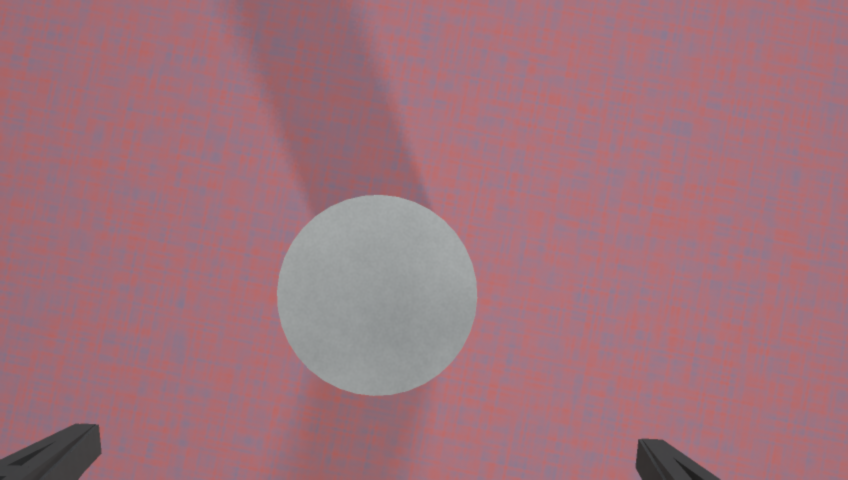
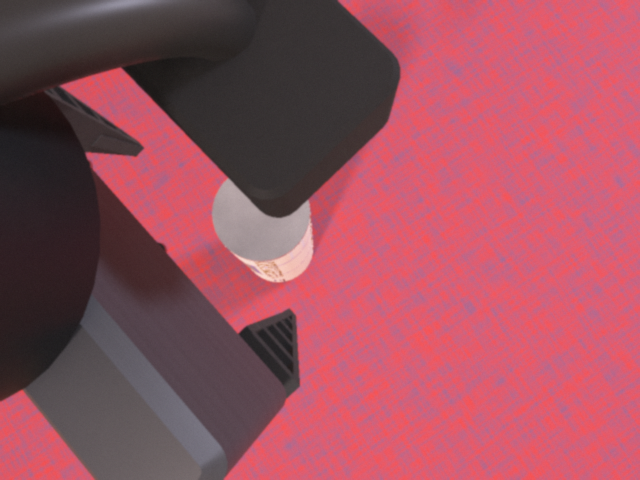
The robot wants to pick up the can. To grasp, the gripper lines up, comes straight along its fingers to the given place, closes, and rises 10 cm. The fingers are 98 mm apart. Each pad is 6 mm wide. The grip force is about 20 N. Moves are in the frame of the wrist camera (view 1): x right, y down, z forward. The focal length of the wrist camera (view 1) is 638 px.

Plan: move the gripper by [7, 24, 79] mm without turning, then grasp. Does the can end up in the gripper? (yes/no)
no
